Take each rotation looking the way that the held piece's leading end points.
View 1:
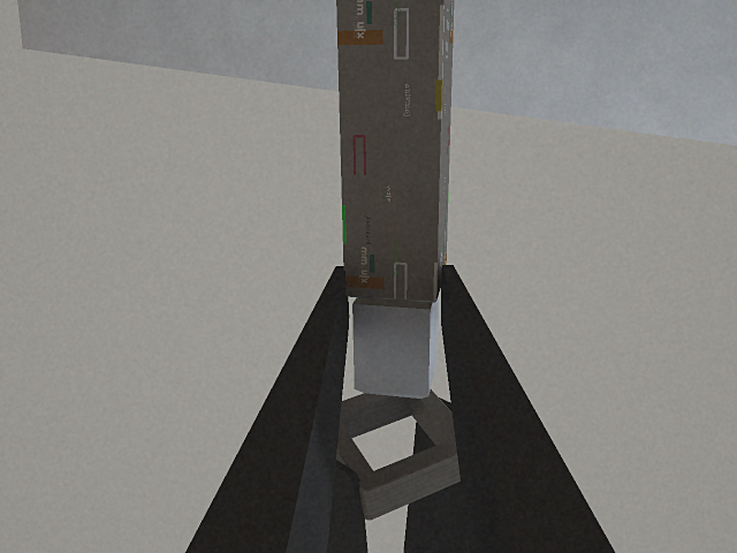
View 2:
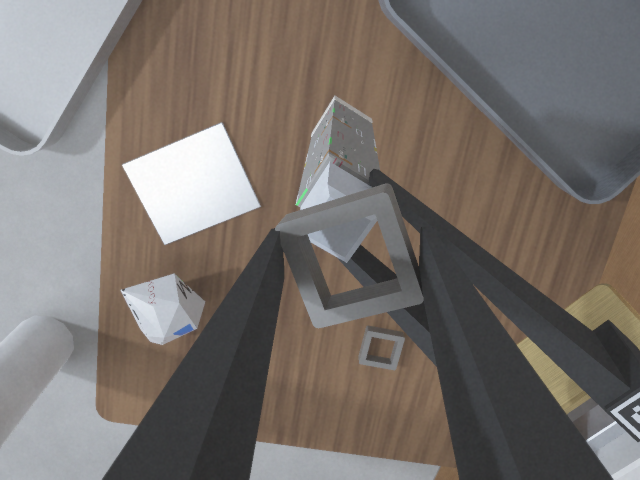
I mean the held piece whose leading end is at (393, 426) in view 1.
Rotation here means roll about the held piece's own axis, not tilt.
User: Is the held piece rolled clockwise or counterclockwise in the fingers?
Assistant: Counterclockwise
